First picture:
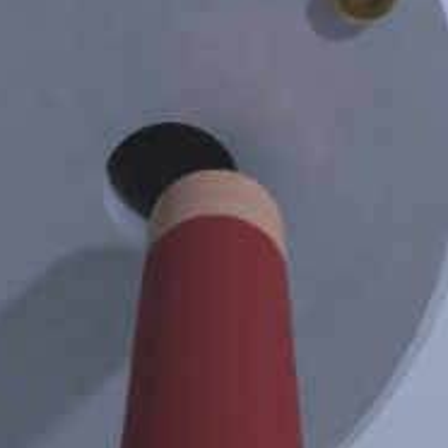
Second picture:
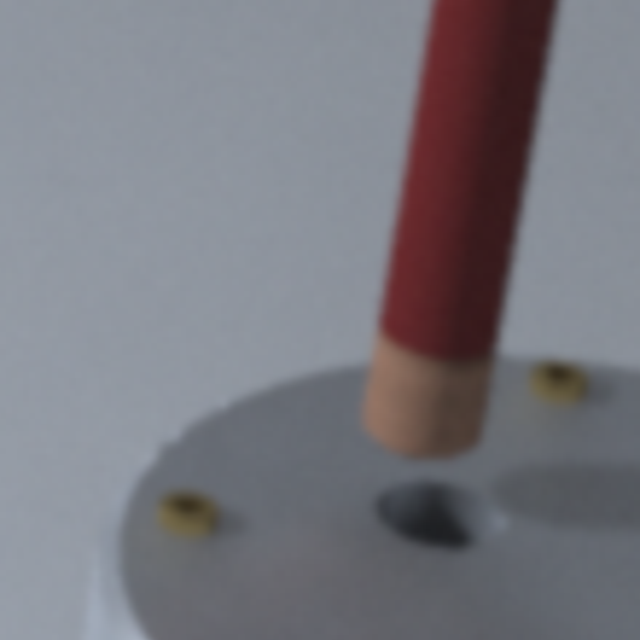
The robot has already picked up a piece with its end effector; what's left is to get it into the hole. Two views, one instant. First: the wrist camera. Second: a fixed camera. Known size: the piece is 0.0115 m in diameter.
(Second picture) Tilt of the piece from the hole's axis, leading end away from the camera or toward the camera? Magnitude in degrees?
0.0 degrees

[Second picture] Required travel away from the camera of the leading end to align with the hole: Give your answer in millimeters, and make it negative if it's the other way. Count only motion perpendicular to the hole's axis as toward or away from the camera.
-3.1

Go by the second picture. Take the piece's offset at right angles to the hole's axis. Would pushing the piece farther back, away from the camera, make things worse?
Yes

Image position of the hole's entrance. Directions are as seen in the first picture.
[171, 187]

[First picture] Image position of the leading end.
[216, 228]

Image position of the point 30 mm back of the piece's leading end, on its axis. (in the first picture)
[213, 388]

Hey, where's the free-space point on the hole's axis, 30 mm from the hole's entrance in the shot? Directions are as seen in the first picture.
[157, 329]

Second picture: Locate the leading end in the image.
[420, 435]

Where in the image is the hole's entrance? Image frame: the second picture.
[438, 514]

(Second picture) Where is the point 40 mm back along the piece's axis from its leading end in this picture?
[485, 63]

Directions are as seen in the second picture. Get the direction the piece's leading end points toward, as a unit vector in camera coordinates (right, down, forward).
[-0.12, 0.87, 0.48]

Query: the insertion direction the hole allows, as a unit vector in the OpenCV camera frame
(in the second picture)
[-0.12, 0.87, 0.48]

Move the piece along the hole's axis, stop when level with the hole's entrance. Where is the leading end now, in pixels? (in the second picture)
[410, 493]

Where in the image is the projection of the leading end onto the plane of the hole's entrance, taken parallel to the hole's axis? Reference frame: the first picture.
[216, 202]
